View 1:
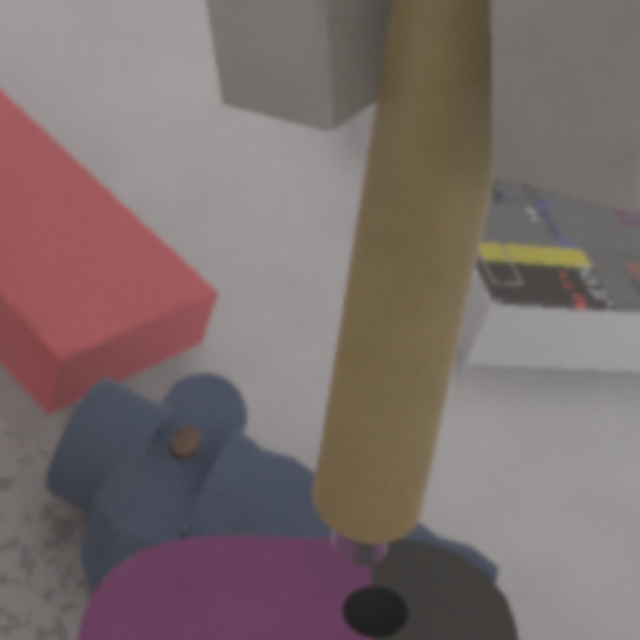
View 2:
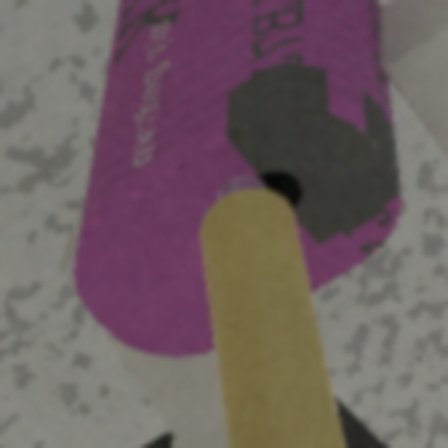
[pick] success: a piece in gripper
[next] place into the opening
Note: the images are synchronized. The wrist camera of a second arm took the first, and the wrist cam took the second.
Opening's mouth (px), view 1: (375, 611)
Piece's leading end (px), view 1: (359, 543)
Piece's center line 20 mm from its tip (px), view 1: (399, 331)
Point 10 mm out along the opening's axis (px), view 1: (378, 503)
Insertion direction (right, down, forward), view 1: [0.00, 0.92, 0.40]
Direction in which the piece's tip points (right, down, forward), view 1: [-0.11, 0.88, 0.46]
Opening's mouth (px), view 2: (275, 193)
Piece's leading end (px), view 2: (241, 194)
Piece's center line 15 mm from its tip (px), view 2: (263, 318)
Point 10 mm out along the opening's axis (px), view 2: (275, 272)
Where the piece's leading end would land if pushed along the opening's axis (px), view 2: (242, 172)
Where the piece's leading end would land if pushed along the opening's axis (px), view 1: (358, 573)
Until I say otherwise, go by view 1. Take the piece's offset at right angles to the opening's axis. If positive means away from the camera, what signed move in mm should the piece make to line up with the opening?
-3.4 mm
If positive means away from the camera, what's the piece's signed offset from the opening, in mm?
+3.4 mm
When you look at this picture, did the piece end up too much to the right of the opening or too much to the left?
left
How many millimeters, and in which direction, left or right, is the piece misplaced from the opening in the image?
1.3 mm, left
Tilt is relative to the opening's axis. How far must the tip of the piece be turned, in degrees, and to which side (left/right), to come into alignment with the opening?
7 degrees, right
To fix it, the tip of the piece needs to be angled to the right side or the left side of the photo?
It needs to be angled to the right side.
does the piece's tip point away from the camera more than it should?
yes
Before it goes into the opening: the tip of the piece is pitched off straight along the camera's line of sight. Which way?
Away from the lens
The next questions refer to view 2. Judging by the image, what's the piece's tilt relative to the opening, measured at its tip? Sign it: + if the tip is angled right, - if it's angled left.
-8°
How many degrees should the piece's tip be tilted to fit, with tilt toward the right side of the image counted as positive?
8°
